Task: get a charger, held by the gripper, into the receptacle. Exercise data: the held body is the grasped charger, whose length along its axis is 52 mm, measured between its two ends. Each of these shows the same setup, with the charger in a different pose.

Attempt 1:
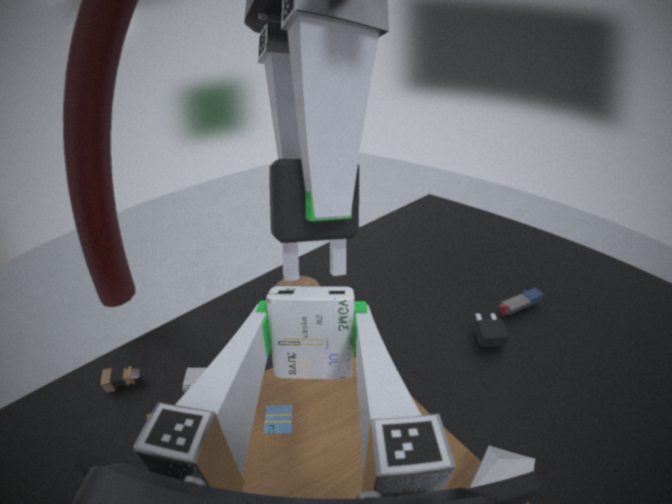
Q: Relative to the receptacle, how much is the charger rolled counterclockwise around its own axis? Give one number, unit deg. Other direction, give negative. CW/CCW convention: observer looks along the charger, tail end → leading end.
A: 19
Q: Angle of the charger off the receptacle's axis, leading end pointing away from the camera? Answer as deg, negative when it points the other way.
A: 0
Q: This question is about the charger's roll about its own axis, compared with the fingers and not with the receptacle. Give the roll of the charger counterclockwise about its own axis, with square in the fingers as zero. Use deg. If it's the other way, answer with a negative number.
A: -8
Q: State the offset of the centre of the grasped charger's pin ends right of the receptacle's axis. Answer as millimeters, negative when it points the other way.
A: 1.8
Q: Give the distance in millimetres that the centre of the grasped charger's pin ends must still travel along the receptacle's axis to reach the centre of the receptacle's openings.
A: 4.0 mm

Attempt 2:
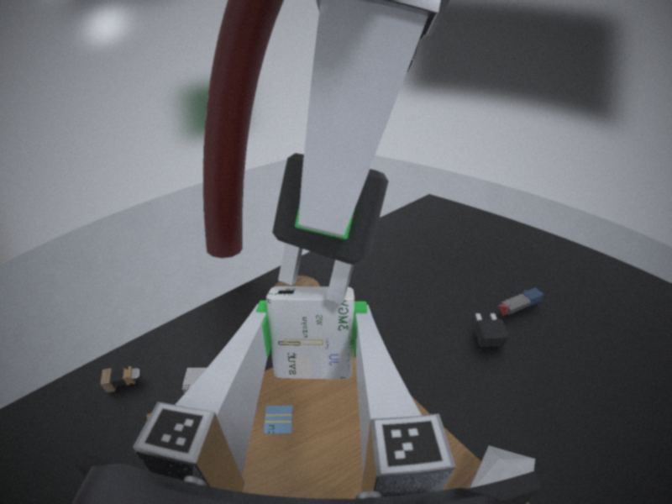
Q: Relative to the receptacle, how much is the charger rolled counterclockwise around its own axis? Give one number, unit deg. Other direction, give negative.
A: -21
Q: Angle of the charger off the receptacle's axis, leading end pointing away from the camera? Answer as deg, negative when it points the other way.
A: 2
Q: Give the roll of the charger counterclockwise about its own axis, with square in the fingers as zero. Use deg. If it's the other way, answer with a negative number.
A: -17
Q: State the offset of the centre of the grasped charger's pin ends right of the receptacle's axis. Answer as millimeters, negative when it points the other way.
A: -0.4
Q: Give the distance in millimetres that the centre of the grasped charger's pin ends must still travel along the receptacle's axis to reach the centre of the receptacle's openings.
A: 3.2 mm

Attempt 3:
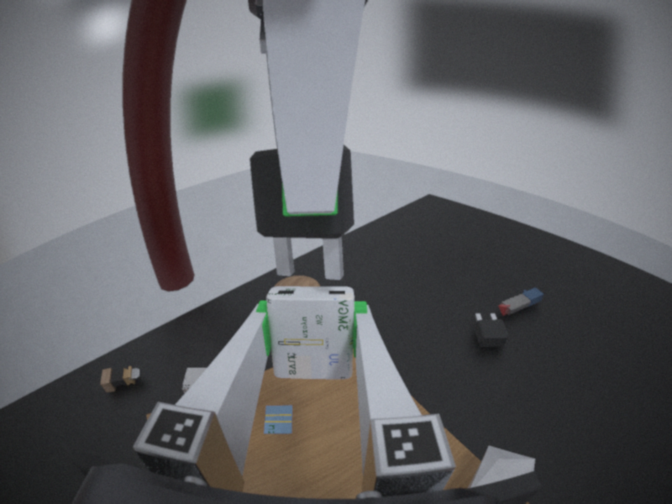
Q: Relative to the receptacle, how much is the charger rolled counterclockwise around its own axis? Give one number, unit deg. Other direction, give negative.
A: -19
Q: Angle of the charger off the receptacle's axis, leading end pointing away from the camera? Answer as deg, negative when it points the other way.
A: 3
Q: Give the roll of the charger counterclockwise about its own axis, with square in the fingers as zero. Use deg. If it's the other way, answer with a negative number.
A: -30
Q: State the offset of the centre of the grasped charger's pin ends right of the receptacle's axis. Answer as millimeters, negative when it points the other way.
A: -0.6
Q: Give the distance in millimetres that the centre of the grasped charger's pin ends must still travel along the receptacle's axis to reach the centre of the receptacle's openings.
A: 8.2 mm

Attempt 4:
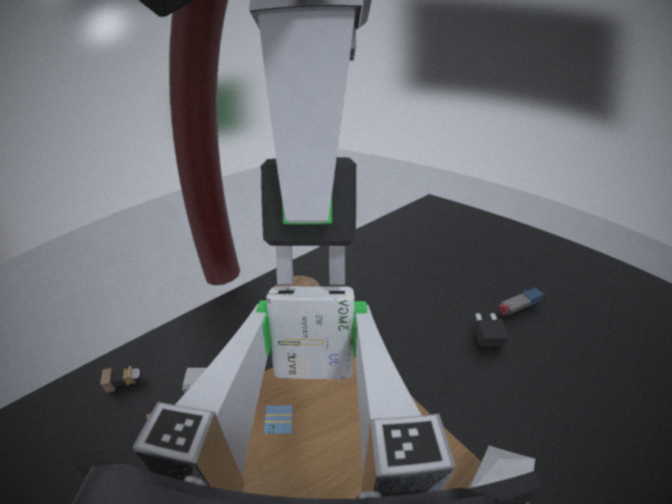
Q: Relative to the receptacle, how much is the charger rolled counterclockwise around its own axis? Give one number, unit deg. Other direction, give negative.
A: 0
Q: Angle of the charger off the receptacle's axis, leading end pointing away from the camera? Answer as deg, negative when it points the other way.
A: 0
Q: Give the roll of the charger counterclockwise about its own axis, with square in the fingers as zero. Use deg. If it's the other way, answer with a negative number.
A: 0
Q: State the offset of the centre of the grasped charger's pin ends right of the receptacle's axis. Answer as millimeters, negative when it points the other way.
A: 0.0
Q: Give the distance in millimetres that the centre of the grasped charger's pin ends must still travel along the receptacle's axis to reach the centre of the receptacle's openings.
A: 3.9 mm
